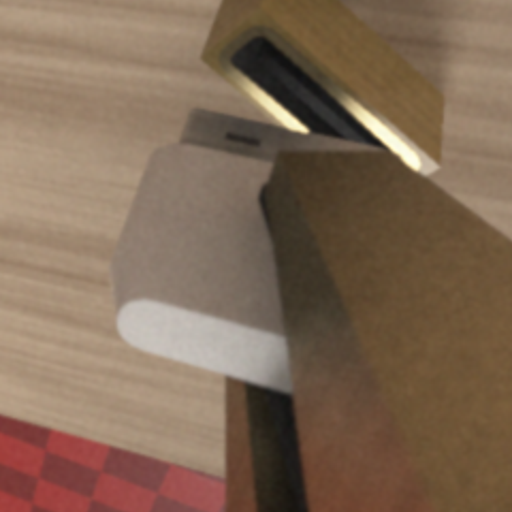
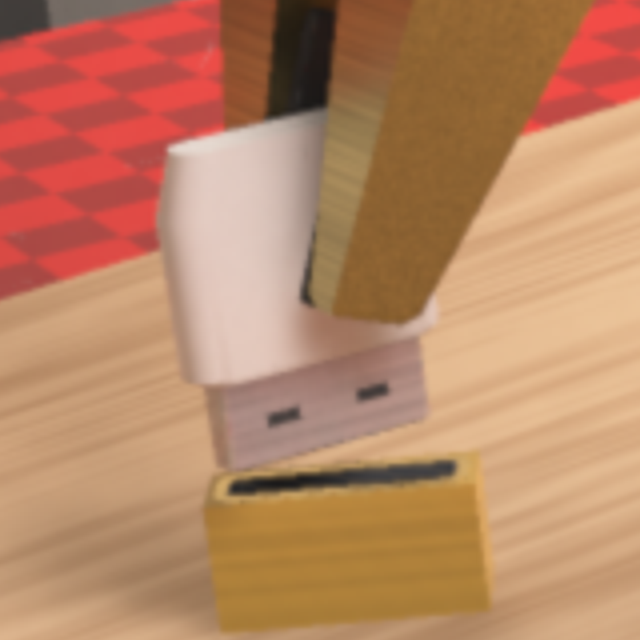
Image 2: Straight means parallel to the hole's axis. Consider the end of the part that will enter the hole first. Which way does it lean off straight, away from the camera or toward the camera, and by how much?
Toward the camera, 4°

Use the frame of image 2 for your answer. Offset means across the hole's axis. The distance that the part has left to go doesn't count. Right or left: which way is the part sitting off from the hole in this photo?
left

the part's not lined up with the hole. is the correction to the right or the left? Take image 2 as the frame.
to the right

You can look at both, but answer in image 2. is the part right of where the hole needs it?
no

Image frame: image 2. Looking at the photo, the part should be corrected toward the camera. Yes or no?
No

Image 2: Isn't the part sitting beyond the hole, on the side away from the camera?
No

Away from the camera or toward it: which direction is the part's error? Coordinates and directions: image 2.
Toward the camera.
